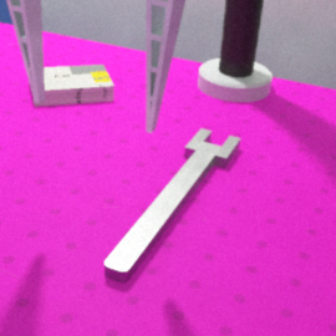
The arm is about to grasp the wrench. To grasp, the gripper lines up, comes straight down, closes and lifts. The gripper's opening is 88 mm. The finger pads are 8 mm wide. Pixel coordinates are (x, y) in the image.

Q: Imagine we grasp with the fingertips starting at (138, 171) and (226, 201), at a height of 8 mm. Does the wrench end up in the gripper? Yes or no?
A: Yes
